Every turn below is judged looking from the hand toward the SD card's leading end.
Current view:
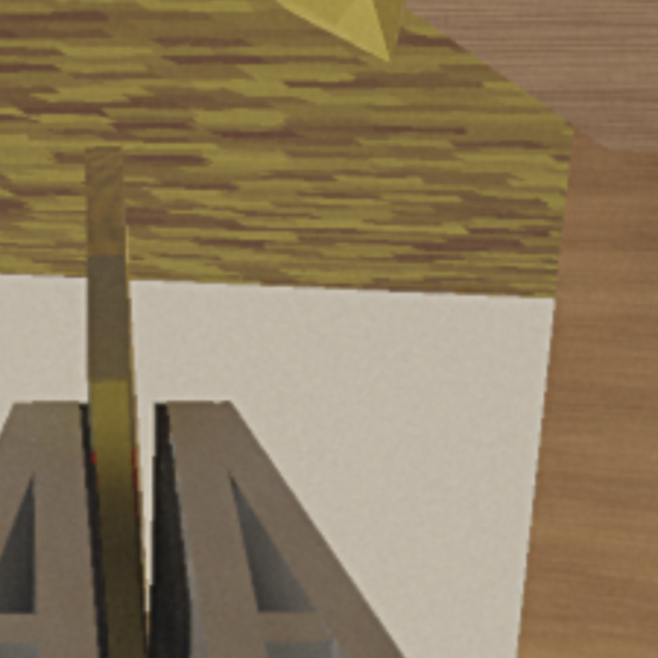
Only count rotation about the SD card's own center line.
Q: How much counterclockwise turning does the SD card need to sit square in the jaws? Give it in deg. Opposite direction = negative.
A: -4

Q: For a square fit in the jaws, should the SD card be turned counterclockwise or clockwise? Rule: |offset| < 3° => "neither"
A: Clockwise
